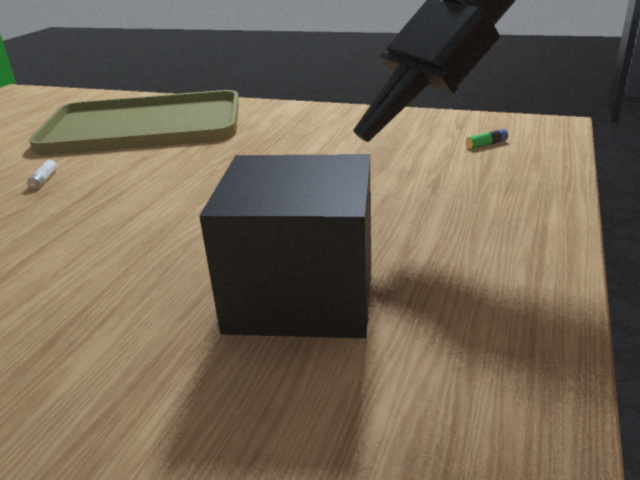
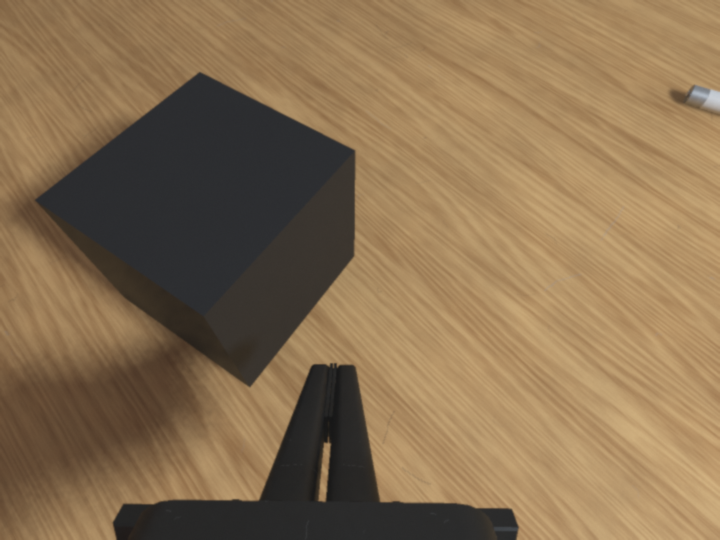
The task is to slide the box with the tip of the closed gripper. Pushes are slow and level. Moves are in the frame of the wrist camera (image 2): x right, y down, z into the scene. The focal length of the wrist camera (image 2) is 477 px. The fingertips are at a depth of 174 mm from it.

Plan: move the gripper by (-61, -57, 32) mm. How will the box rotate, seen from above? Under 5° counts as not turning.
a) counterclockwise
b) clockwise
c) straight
b
